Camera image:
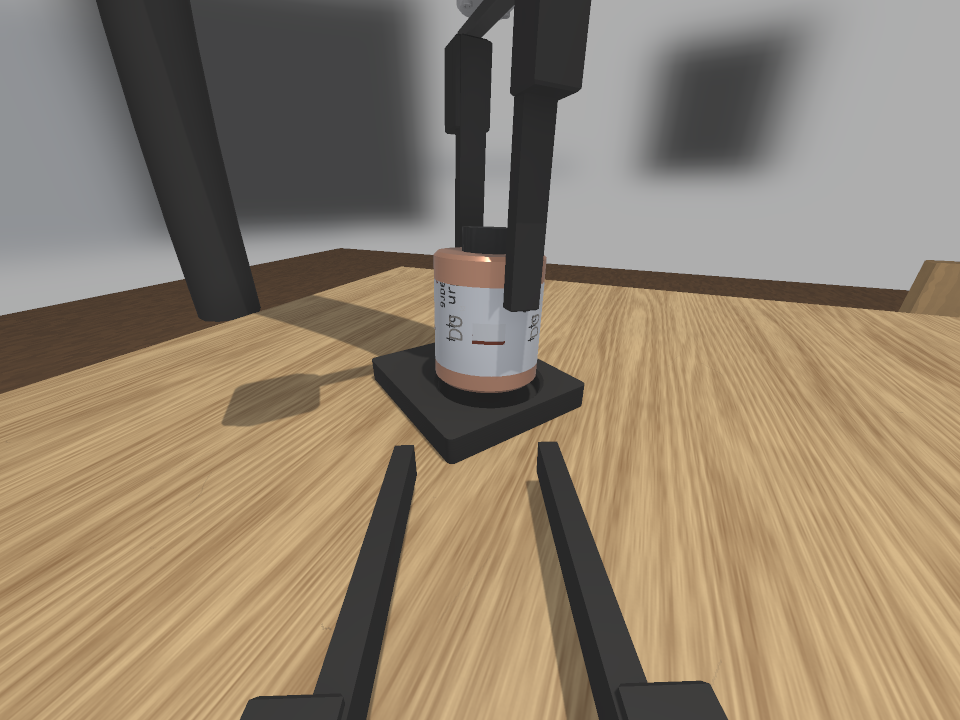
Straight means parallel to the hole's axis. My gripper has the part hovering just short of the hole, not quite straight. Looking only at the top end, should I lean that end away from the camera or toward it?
Toward the camera.

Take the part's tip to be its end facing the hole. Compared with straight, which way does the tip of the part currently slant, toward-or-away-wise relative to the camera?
Toward the camera

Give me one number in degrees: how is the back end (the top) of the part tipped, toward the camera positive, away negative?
-4°

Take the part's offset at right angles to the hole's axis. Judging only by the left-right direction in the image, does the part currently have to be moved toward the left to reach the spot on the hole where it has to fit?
No

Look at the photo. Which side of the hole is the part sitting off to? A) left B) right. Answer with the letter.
A

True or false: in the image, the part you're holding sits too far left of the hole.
True

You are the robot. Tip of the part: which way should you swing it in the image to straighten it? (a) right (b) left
a
